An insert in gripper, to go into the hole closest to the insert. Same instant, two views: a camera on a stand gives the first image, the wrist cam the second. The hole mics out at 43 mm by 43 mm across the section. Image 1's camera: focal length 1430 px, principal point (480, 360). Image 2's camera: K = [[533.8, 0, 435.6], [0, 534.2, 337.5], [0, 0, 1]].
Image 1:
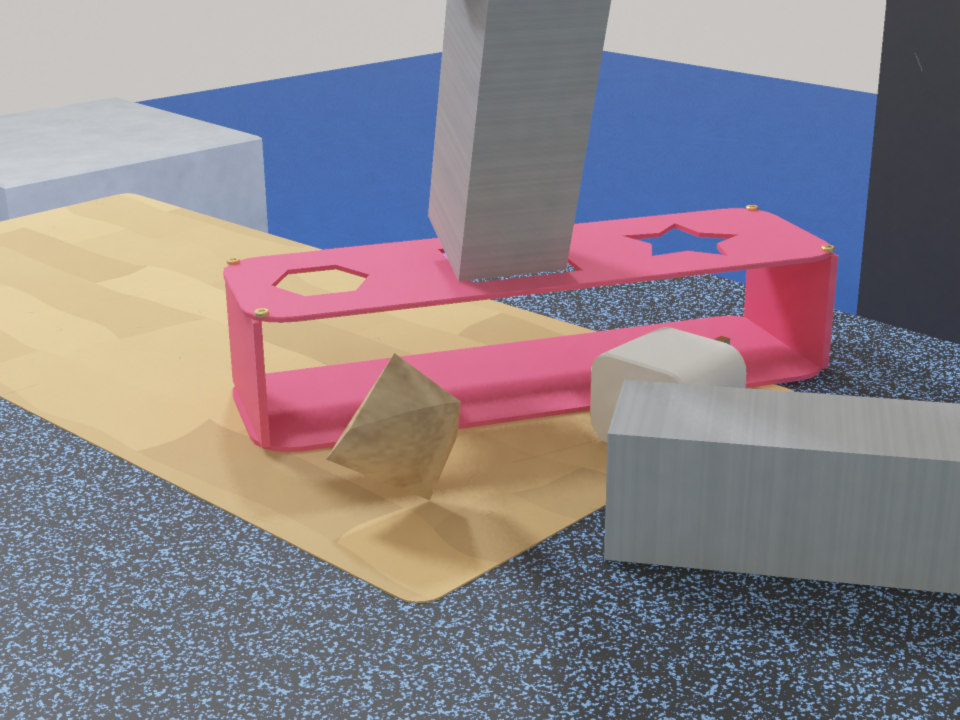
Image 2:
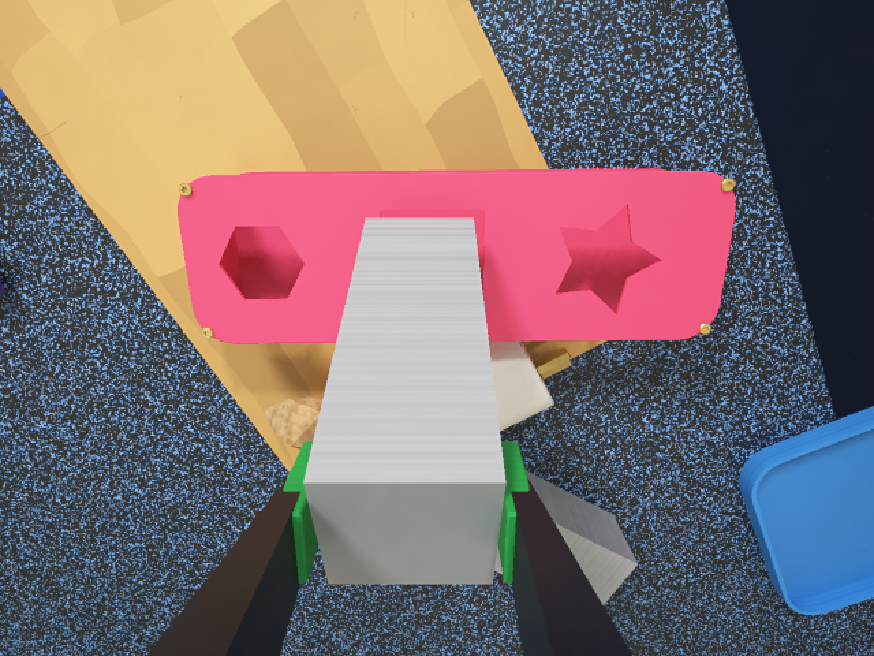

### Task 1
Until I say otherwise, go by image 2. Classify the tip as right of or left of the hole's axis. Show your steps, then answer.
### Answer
Tip at (420, 264), hole at (432, 262)
Gap along the axis ≈ 7.2 mm
Pushed straight in, it lands at (421, 261)
Its miss has a component of 11.6 px left
Scale that way ≈ 2.38 px/mm
Offset = 11.6 / 2.38 = 4.9 mm
Answer: Left

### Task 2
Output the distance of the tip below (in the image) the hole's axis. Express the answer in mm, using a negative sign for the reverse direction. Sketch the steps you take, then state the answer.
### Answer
Tip at (420, 264), hole at (432, 262)
Gap along the axis ≈ 7.2 mm
Pushed straight in, it lands at (421, 261)
Its miss has a component of 0.7 px up in the image
Scale that way ≈ 2.36 px/mm
Offset = 0.7 / 2.36 = 0.3 mm
Answer: -0.3

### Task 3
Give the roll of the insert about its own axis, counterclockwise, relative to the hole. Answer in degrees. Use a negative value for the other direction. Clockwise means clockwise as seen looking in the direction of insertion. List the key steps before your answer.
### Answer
Across its tip, its midline runs from (369, 264) to (471, 264)
Matched to the hole, that would run from (369, 265) to (471, 264)
So it's rolled about 0°
Answer: 0

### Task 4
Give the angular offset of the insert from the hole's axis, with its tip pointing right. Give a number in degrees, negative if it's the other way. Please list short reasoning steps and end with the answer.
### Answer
Tip at (420, 264)
50 mm back along its center line: (417, 341)
If it were straight, that would be at (416, 294)
The difference has a component of 0.2 px left
At about 3.06 px/mm, that's 0.2 / 3.06 = 0.1 mm
Its tail end leans asin(0.1 / 50) = 0° that way
Answer: 0

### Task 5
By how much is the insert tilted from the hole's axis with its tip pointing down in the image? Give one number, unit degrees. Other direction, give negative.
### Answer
-20

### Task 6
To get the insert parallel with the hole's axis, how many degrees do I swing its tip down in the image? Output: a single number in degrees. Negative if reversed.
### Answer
+20

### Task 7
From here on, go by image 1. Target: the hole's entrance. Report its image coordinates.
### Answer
(508, 259)

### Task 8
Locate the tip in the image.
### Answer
(496, 242)

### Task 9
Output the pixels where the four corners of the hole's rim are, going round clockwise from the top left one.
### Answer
(437, 249), (542, 238), (583, 270), (471, 282)

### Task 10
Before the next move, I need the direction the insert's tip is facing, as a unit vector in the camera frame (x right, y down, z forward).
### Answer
[-0.09, 0.76, 0.65]

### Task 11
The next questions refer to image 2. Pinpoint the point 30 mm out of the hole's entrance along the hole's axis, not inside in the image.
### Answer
(432, 277)

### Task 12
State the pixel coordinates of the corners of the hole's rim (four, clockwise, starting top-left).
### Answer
(379, 210), (484, 209), (482, 311), (383, 312)

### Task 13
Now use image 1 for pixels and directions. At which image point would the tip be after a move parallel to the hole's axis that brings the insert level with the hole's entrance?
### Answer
(496, 260)

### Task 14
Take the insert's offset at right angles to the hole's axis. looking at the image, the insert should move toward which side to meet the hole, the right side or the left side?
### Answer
the right side

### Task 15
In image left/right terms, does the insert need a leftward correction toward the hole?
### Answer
No
